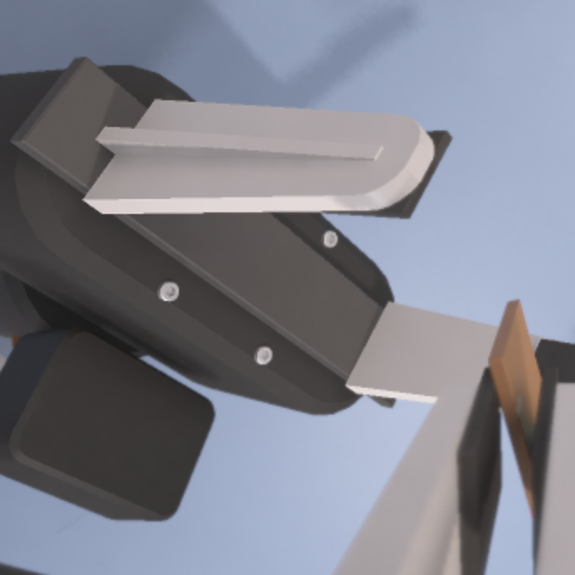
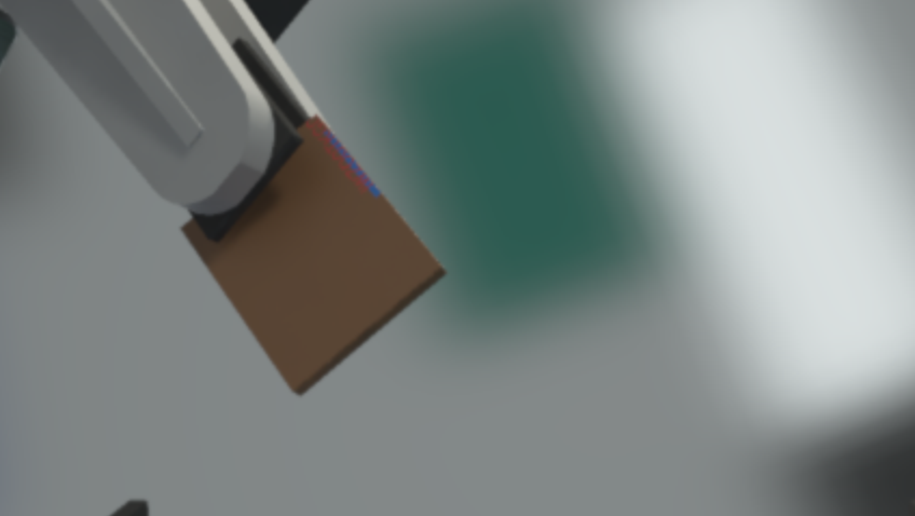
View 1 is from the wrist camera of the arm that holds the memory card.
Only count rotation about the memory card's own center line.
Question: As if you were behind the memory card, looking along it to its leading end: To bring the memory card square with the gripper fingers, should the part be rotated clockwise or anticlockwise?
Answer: clockwise
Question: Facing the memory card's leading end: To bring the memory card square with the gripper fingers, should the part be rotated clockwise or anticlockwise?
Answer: anticlockwise
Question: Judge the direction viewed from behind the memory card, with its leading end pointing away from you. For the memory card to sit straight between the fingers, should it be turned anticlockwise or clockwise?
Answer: clockwise
